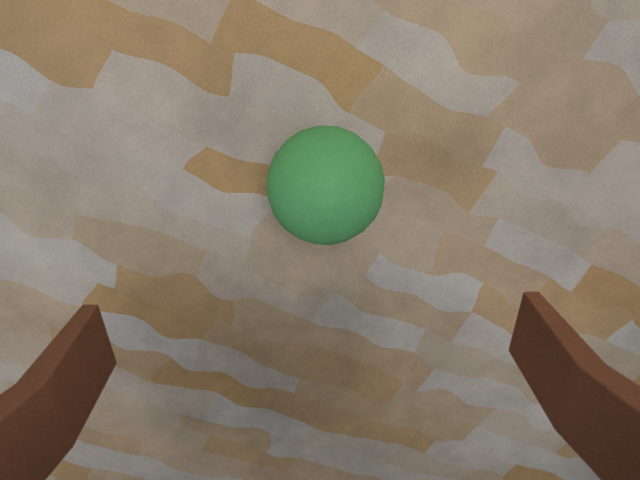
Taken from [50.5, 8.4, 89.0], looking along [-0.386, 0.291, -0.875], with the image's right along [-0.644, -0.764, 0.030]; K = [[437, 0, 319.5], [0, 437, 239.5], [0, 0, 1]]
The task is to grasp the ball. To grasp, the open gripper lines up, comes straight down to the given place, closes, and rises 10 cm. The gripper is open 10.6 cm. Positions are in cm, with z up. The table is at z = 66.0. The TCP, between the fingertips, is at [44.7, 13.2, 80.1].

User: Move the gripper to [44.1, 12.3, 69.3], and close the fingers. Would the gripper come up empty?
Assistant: No

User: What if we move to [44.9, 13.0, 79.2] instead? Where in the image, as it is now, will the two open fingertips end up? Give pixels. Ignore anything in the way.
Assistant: [120, 304] and [505, 293]

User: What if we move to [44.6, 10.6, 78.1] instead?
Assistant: [194, 240] and [565, 230]

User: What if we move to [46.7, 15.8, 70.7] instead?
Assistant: [117, 197] and [354, 191]

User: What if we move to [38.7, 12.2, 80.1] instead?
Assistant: [292, 431] and [636, 419]

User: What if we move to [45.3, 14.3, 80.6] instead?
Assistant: [52, 356] and [474, 343]

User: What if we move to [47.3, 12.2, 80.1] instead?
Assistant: [39, 247] and [500, 234]

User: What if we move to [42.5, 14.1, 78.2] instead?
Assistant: [169, 346] and [496, 336]

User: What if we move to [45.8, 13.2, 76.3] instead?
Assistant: [125, 234] and [449, 226]
